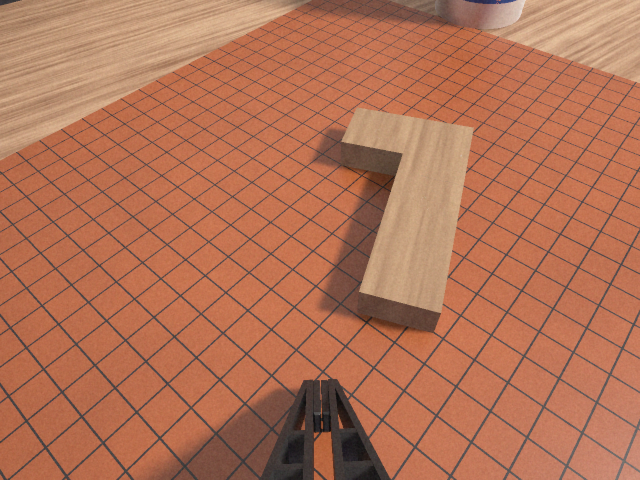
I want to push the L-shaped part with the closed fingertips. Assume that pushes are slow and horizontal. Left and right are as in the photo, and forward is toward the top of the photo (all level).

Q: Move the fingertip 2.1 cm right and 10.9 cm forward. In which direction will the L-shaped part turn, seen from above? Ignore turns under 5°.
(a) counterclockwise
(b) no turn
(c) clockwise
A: c

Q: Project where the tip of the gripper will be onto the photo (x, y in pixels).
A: [367, 146]

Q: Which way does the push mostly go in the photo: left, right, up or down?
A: up

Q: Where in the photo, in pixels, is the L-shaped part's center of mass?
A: [411, 192]

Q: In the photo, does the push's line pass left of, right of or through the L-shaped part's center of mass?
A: Left of it
